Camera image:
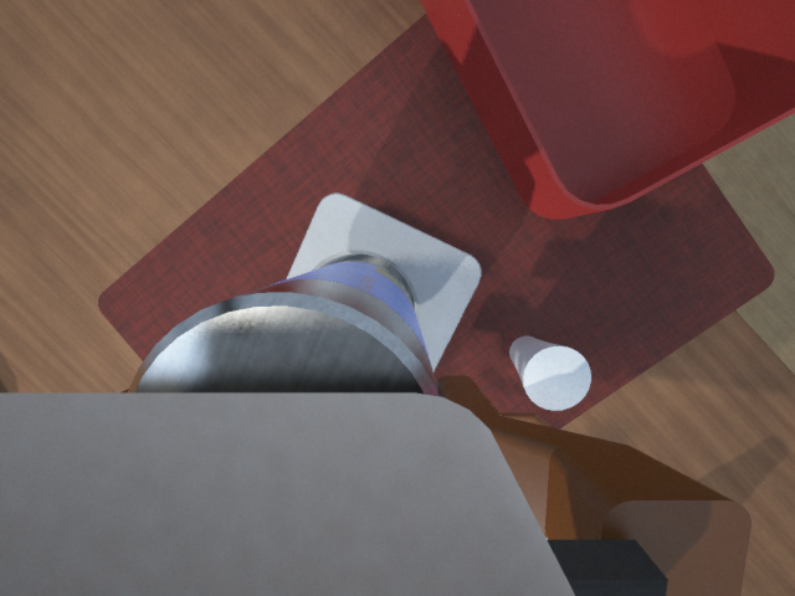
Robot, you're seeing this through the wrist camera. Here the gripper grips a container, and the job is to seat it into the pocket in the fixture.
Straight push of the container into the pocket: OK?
Not yet. Tilt the container's back end 2.4° to the left, pivoting on its leading end. Shift the container 1.8 mm to the left. Then slide it straight in.
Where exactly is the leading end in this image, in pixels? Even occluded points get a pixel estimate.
(355, 318)
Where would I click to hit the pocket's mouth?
(357, 312)
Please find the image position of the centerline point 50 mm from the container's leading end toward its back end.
(342, 345)
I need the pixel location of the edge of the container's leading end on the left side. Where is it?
(301, 318)
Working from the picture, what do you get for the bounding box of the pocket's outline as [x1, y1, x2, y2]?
[300, 253, 415, 367]
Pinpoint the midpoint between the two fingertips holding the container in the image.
(311, 402)
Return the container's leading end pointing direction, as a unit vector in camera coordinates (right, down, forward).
[0.00, -0.15, 0.99]
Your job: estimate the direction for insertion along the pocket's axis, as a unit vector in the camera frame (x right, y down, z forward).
[0.04, -0.13, 0.99]
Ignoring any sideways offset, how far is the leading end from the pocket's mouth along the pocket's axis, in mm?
Unclear from nearly end-on: roughly 10 to 32 mm. A side view would settle it.
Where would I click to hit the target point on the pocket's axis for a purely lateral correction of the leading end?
(352, 317)
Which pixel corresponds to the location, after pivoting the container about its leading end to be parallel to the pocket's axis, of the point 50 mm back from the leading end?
(336, 342)
